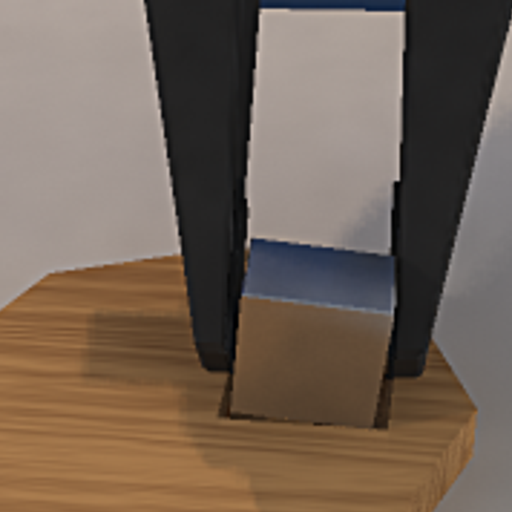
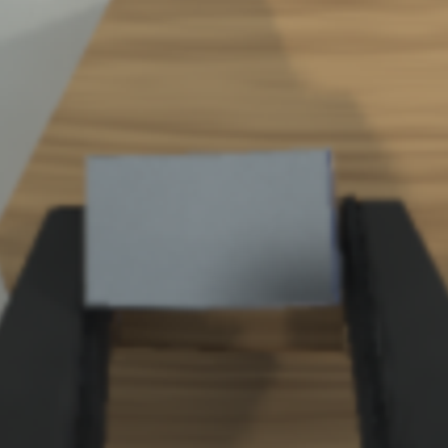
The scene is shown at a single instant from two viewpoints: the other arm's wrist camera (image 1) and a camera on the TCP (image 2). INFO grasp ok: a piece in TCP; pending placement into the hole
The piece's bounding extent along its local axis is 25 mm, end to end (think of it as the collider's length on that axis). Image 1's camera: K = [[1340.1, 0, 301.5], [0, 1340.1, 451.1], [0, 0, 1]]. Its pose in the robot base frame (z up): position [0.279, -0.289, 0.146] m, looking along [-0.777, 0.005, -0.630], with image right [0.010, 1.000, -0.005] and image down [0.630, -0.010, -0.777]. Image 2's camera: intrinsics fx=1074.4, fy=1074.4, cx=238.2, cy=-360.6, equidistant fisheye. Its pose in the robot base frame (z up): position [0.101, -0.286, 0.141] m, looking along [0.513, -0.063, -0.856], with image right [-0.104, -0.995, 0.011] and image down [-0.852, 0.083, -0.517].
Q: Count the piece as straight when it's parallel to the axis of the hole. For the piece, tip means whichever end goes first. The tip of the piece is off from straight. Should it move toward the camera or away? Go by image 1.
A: toward
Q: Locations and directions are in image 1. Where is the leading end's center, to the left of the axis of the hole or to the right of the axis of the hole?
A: Left
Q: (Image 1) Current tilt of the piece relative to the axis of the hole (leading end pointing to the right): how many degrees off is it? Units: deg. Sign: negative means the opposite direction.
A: -6.4
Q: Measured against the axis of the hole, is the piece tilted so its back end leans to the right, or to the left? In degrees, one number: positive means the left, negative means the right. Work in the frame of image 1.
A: -6.4
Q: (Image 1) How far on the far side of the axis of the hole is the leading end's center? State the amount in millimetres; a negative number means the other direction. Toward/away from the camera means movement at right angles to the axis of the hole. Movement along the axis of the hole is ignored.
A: -4.0
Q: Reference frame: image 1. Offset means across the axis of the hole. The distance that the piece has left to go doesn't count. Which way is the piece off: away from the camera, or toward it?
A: toward
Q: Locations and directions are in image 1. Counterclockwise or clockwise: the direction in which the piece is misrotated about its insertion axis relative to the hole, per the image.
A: counterclockwise
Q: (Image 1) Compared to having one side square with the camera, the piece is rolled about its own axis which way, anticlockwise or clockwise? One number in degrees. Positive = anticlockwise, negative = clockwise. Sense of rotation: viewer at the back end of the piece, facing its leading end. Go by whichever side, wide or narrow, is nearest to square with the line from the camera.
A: 1.6
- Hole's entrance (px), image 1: (308, 387)
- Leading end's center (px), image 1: (304, 392)
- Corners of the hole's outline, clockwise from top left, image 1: (240, 352), (389, 362), (381, 425), (224, 414)
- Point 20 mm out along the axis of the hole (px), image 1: (308, 288)
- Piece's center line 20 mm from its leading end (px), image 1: (317, 297)
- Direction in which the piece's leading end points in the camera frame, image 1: [-0.11, 0.71, 0.69]
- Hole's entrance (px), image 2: (233, 278)
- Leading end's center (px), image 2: (236, 245)
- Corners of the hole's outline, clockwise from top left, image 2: (122, 199), (348, 205), (346, 352), (116, 347)
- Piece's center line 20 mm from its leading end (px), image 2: (214, 233)
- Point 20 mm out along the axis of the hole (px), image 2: (234, 288)
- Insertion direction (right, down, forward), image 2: [-0.01, 0.52, 0.86]
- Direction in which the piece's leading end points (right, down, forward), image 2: [0.11, 0.58, 0.81]
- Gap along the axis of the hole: 2.1 mm
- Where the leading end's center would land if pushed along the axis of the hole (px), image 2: (236, 245)
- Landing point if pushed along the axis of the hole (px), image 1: (304, 401)
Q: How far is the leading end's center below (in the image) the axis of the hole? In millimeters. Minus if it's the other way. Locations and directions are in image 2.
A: -4.0
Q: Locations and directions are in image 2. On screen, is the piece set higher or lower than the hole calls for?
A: higher
